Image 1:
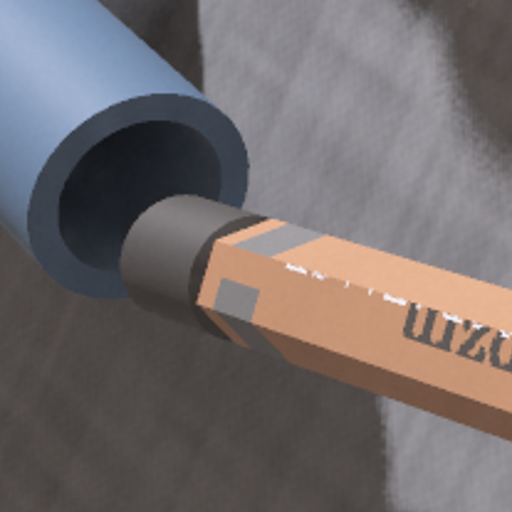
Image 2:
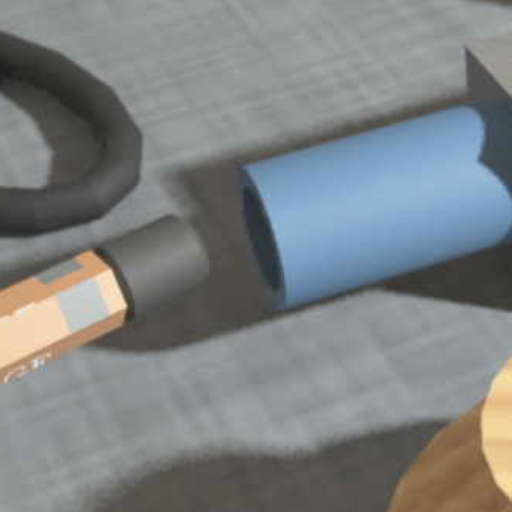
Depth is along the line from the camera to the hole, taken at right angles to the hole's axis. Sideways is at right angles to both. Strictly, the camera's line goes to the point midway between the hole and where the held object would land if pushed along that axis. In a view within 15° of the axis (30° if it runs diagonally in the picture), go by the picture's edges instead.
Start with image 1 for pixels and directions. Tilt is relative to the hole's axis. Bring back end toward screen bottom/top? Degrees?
Toward screen bottom, 13.6°
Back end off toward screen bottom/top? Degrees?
Toward screen top, 13.6°
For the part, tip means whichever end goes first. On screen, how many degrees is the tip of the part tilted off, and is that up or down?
13.6°, down
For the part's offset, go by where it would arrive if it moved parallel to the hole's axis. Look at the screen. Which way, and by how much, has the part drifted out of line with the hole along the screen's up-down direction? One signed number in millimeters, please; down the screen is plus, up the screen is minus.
+1.5 mm
